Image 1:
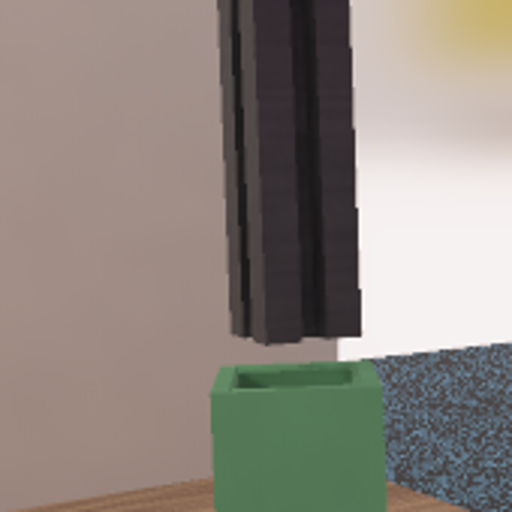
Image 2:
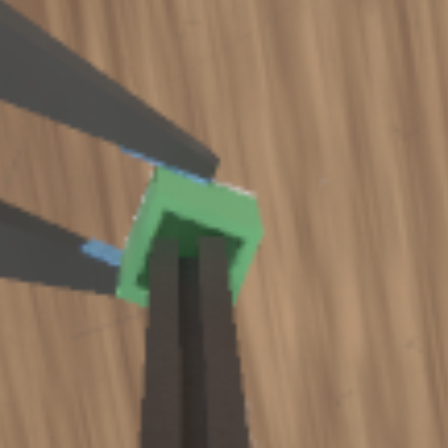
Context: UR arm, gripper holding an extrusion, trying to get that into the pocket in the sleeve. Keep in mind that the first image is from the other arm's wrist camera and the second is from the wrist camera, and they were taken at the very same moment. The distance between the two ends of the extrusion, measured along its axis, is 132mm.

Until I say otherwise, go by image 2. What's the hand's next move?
Turn the extrusion 23 degrees clockwise, as seen from its tail end. Then push it straight in.
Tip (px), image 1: (294, 335)
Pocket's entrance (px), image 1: (295, 375)
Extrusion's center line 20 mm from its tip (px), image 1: (287, 133)
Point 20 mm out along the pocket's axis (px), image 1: (288, 174)
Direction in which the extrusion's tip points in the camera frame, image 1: [0.04, 1.00, 0.02]
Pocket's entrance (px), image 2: (189, 264)
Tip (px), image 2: (189, 272)
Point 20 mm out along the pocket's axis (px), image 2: (190, 306)
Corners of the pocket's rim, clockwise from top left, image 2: (165, 212), (243, 241), (213, 316), (136, 287)
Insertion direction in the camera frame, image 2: [0.01, -0.21, 0.98]
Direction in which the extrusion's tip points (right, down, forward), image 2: [0.01, -0.21, 0.98]
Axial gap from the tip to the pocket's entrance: 4.0 mm
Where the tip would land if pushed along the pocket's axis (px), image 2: (188, 264)
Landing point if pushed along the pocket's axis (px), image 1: (296, 375)
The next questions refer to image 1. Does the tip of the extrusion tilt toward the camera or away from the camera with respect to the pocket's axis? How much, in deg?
0 degrees
